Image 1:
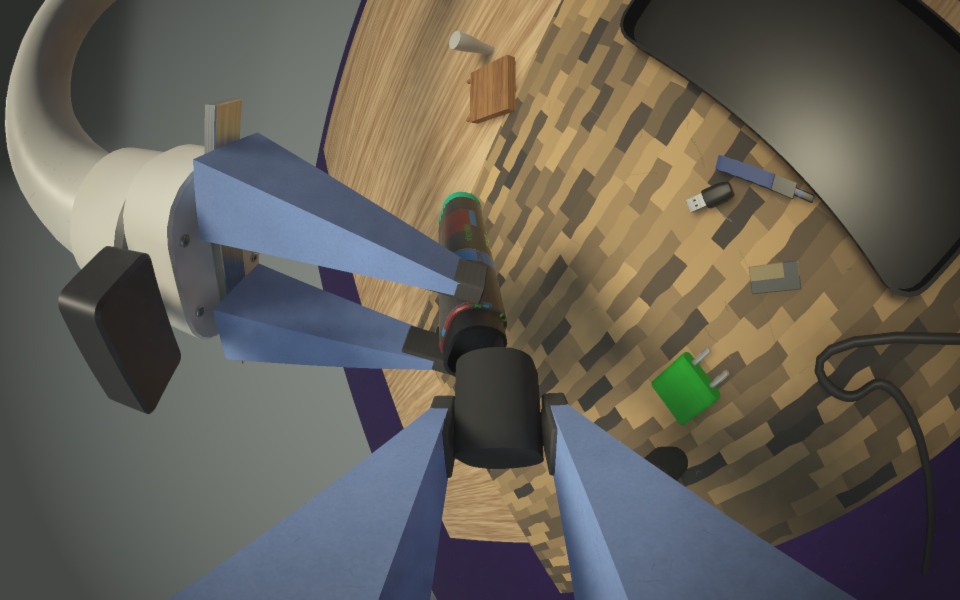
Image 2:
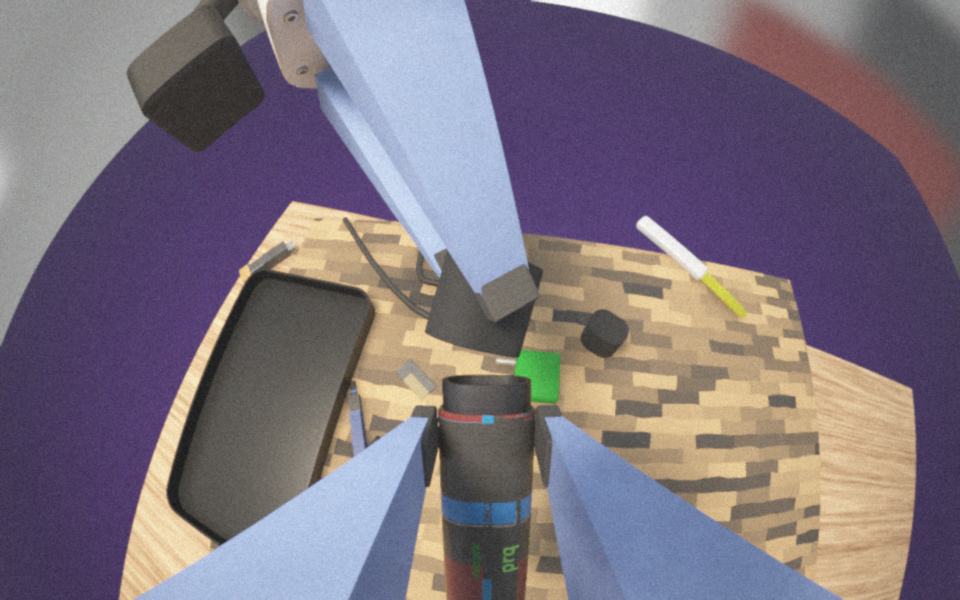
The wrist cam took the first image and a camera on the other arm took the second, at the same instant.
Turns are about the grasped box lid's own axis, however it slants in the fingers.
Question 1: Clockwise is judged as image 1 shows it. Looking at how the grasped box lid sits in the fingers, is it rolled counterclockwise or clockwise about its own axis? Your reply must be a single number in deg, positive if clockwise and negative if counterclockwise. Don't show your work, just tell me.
-13
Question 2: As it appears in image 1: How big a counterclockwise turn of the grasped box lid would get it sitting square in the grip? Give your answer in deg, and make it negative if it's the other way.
-13
